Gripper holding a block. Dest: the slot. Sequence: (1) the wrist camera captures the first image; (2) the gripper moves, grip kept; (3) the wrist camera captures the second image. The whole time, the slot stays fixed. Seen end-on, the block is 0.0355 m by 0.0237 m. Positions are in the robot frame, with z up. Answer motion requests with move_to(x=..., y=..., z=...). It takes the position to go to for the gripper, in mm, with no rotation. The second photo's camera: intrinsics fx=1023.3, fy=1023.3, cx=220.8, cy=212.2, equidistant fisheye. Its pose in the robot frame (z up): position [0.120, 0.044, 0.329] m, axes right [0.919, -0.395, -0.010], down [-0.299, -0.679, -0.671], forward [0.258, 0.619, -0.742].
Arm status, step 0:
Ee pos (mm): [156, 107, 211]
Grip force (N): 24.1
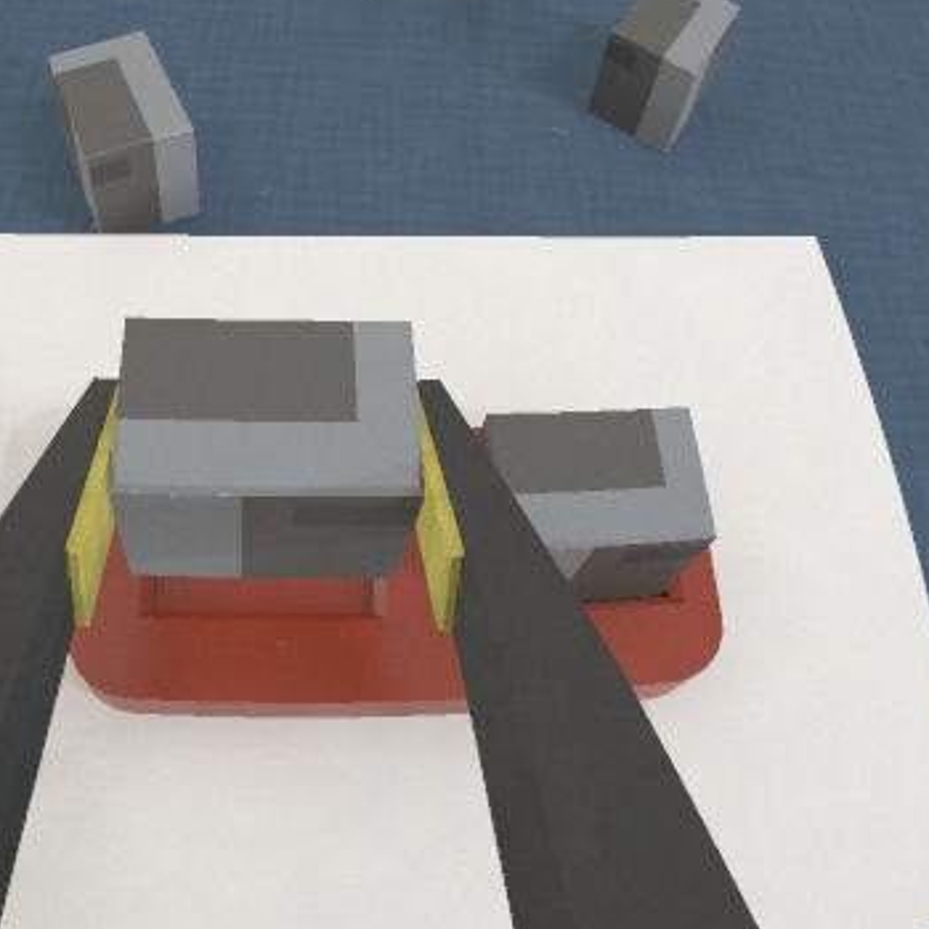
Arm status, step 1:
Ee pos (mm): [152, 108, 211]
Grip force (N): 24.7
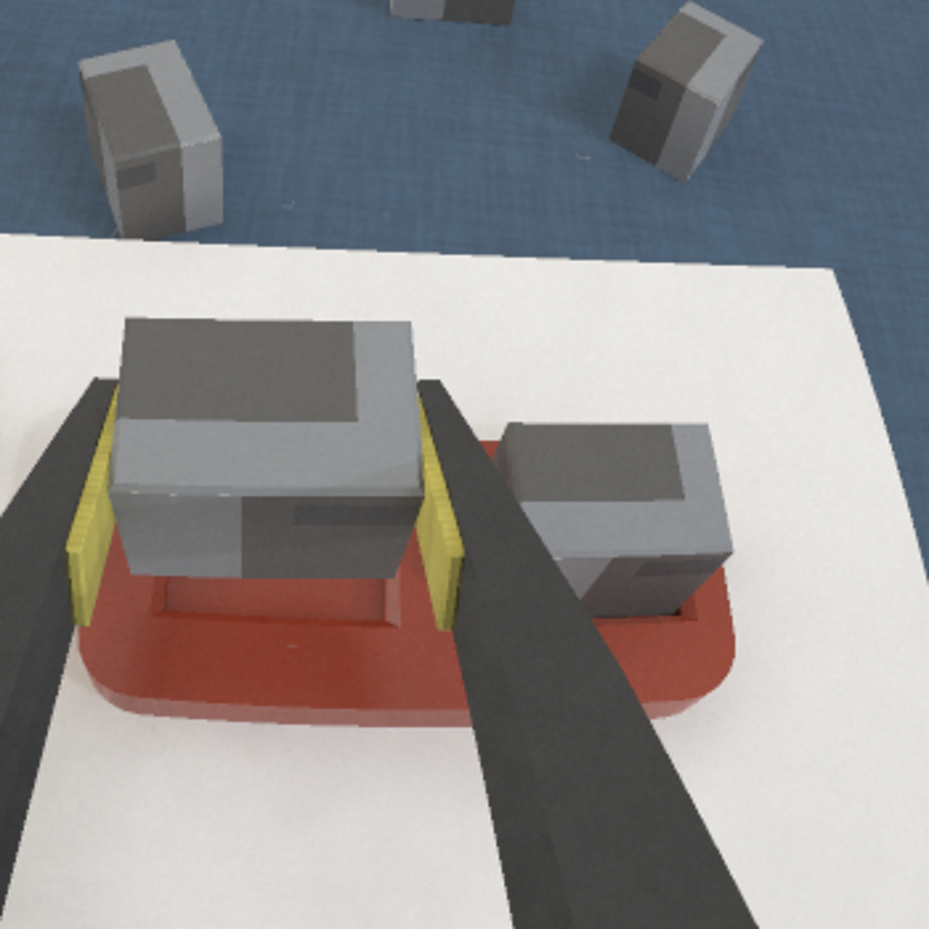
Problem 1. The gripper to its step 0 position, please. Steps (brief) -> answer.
Now at [152, 108, 211]
Move by [4, -1, 0]
x: 152 + 4 = 156
y: 108 - 1 = 107
z: 211 + 0 = 211
Final answer: move_to(x=156, y=107, z=211)
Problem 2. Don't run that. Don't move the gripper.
move_to(x=152, y=108, z=211)
